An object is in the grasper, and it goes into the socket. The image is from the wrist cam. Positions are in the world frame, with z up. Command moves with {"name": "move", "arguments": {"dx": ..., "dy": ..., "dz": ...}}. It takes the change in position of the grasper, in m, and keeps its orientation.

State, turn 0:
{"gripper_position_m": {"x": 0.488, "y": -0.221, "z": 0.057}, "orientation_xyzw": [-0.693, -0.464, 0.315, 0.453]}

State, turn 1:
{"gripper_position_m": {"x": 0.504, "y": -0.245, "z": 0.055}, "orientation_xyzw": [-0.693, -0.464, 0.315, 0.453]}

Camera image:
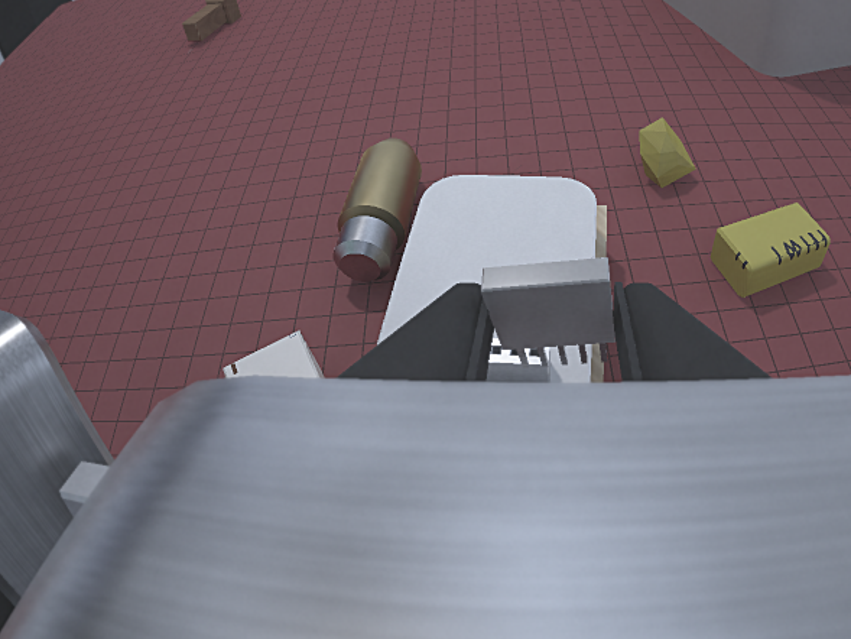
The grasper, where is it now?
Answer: {"x": 0.504, "y": -0.245, "z": 0.055}
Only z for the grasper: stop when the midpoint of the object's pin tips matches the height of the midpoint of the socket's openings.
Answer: {"name": "move", "arguments": {"dx": 0.000, "dy": 0.000, "dz": -0.001}}
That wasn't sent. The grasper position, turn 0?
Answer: {"x": 0.488, "y": -0.221, "z": 0.057}
